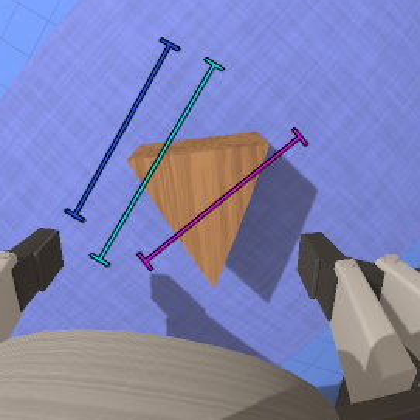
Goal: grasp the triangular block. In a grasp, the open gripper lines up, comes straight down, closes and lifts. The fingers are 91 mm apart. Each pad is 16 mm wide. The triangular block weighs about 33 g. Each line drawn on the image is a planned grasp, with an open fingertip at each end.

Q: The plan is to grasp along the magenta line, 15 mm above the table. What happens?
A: It's held firmly, and lifts cleanly.
